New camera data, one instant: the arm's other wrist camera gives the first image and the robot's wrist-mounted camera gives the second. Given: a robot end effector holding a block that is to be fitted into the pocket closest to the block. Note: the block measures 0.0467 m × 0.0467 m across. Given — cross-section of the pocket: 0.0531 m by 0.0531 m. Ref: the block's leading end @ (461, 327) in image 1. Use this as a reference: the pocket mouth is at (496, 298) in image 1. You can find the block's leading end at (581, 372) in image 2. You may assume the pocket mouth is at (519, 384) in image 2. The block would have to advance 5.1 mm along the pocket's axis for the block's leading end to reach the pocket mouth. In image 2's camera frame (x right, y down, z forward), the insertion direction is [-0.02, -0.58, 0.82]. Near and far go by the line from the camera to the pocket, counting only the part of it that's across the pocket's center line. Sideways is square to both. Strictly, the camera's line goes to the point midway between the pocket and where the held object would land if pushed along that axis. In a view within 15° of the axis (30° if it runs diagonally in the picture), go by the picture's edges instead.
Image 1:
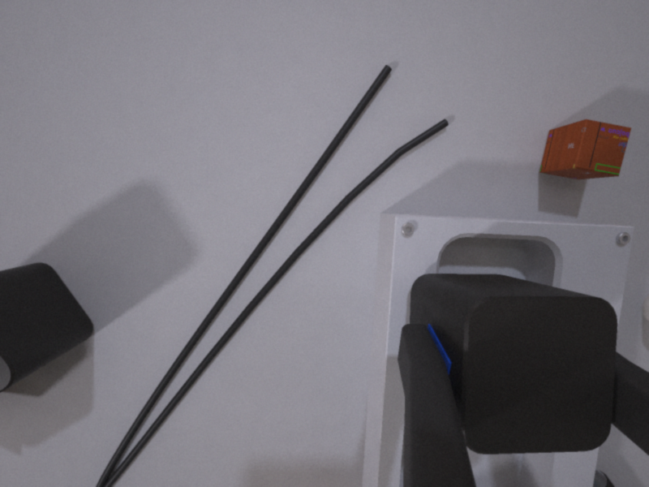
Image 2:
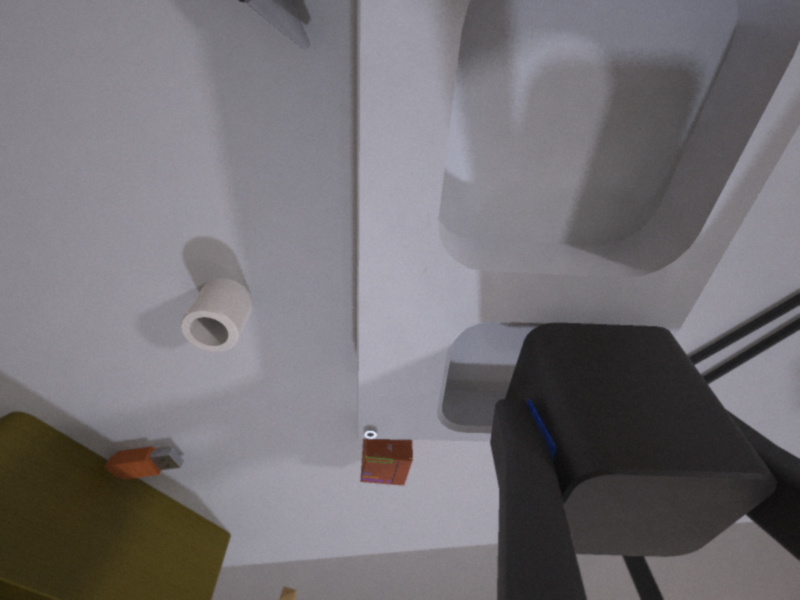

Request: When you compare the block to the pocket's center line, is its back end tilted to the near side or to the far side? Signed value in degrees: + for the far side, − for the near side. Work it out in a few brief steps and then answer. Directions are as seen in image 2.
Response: Leading end at (581, 372)
30 mm back along its center line: (615, 454)
If it were straight, that would be at (621, 449)
The difference has a component of 3.1 px to the far side
At about 1.98 px/mm, that's 3.1 / 1.98 = 1.6 mm
Its back end leans asin(1.6 / 30) = 3° that way, so its leading end points to the near side
So: 3

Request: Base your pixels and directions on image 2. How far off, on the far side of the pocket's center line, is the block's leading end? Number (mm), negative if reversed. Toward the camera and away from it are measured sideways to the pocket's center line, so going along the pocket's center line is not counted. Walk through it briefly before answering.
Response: Image 2: leading end at (581, 372), pocket at (519, 384)
Image 1: leading end at (461, 327), pocket at (496, 298)
Let g be the gap along the axis, d the offset away from image 2's camera, and s the offset to the right in image 2
s ≈ 21.0 mm
In image 2 it looks 1.6 mm out along the axis: 0.76 g + 0.65 d - 0.06 s = 1.6
In image 1 it looks -6.1 mm out along the axis: 0.55 g - 0.68 d - 0.48 s = -6.1
Solving: g = 5.2 mm, d = -1.7 mm
So: -1.7

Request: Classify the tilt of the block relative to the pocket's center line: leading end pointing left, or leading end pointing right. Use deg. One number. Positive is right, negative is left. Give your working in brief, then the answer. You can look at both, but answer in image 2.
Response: Leading end at (581, 372)
30 mm back along its center line: (615, 454)
If it were straight, that would be at (621, 449)
The difference has a component of 6.8 px left
At about 3.76 px/mm, that's 6.8 / 3.76 = 1.8 mm
Its back end leans asin(1.8 / 30) = 3° that way, so its leading end points right
So: 3

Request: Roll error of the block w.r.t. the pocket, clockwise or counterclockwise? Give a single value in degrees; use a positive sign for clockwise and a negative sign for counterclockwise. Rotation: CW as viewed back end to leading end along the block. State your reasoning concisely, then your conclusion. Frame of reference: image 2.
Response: Across its leading end, its midline runs from (515, 370) to (646, 375)
Matched to the pocket, that would run from (515, 369) to (645, 376)
So it's rolled about 1° counterclockwise
So: -1

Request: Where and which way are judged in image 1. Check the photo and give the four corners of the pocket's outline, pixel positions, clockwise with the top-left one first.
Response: (443, 236), (561, 241), (546, 356), (433, 353)

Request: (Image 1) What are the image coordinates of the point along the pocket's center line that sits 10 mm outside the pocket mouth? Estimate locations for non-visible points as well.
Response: (510, 304)

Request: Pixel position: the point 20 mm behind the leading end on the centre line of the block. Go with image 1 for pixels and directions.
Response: (487, 343)

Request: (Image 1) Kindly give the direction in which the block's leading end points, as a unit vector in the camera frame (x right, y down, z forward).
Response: [-0.07, -0.05, 1.00]

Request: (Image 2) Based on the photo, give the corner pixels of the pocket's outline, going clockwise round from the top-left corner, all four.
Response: (457, 325), (616, 331), (568, 432), (439, 428)

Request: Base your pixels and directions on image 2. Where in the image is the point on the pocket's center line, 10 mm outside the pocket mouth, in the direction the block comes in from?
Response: (526, 406)

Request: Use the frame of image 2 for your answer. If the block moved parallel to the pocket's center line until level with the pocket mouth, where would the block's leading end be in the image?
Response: (575, 362)

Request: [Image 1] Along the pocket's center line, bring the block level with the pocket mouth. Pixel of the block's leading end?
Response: (456, 322)
